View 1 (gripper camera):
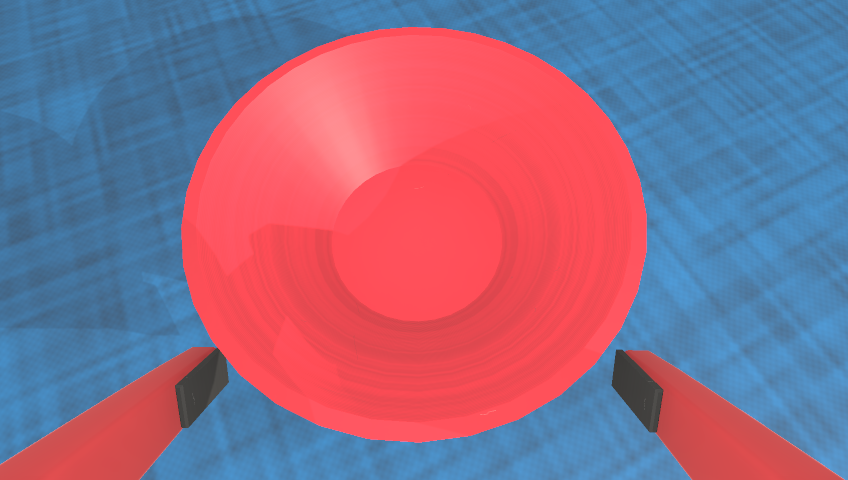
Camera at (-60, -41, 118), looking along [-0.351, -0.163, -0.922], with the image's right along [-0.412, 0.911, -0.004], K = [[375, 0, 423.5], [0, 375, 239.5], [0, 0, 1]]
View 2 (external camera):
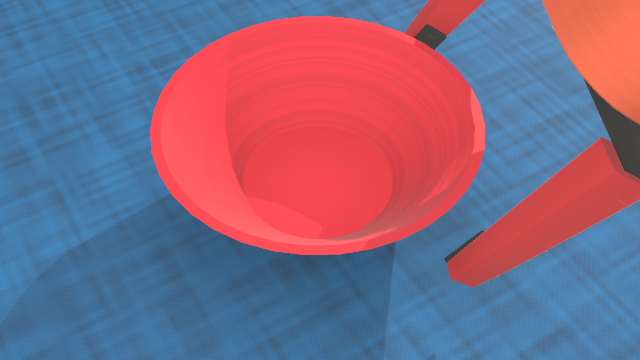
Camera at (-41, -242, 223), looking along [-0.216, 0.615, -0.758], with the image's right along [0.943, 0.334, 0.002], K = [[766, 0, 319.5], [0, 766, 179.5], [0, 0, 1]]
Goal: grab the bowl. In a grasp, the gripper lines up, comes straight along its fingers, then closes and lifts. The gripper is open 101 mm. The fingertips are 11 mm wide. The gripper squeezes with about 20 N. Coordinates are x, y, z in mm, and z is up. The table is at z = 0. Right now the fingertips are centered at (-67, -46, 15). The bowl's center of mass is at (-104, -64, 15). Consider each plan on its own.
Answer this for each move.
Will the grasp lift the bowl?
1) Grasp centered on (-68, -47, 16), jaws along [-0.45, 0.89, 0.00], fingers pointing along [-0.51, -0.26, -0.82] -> No.
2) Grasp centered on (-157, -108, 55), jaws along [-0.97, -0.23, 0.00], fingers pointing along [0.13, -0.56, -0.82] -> No.
